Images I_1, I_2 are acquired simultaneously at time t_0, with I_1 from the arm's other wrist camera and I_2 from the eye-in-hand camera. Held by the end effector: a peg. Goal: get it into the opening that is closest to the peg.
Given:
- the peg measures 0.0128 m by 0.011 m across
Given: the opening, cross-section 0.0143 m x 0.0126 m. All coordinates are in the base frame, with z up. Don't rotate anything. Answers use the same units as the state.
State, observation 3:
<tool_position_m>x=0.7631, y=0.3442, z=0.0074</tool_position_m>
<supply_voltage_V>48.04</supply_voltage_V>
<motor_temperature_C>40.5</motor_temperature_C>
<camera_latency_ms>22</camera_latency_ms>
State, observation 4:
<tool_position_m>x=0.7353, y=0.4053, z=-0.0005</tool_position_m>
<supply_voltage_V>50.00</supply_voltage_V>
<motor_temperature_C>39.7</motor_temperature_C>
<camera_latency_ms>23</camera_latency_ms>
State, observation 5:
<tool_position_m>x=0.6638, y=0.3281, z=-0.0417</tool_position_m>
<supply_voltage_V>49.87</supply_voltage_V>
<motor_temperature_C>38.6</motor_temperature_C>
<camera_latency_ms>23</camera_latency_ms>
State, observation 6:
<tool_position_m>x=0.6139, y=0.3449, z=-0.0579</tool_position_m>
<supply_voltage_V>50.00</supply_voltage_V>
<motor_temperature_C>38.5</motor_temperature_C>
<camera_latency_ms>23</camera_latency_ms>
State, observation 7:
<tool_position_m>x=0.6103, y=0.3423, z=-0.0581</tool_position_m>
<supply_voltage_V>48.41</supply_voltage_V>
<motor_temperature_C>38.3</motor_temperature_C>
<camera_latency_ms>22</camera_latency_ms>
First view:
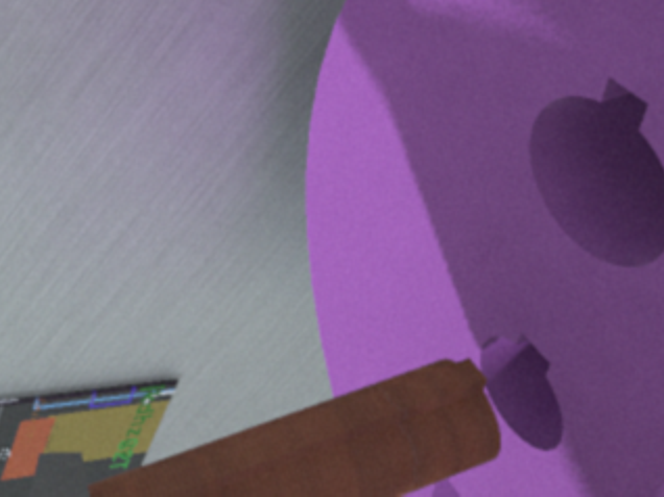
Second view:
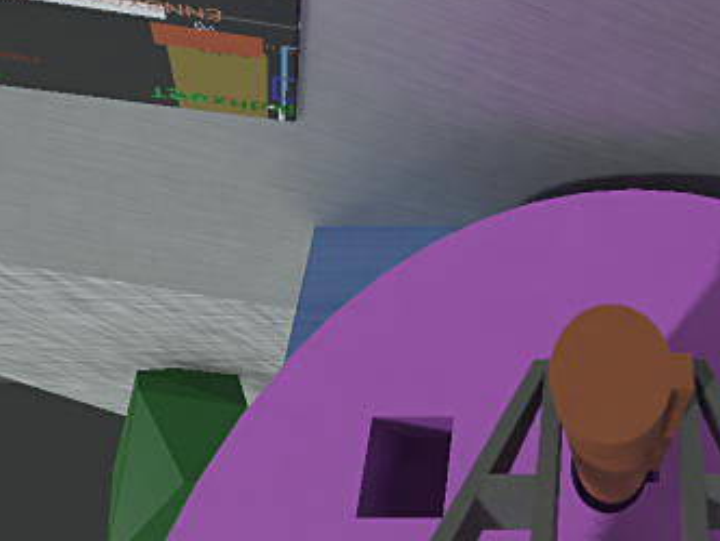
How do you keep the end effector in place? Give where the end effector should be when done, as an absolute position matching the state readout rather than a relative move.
x=0.6103, y=0.3423, z=-0.0581
